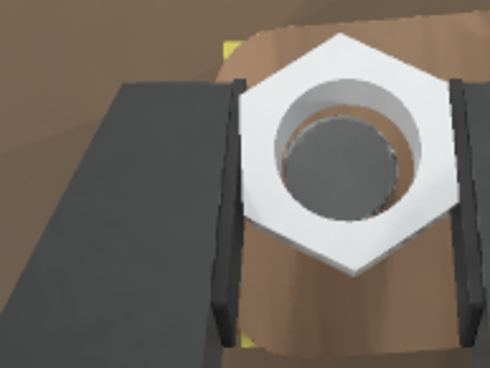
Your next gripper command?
Tilt the grasped hex nut's tail end 3.6° to the left and 9.5° toward the bottom of the picture, pivoting on its leading end. Shift the grasped hex nut 0.8 mm to the left. Then push it straight on.
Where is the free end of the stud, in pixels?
[339, 170]
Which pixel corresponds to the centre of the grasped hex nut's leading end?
[347, 168]
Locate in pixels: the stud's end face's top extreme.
[339, 116]
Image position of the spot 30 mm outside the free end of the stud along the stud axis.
[284, 167]
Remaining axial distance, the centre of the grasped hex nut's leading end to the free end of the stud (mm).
Unclear from nearly end-on: roughly 0 to 7 mm. A look from the side would help.
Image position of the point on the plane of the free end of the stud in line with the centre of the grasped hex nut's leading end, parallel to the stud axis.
[350, 168]
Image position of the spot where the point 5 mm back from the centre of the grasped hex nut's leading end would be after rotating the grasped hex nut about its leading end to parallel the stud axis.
[342, 167]
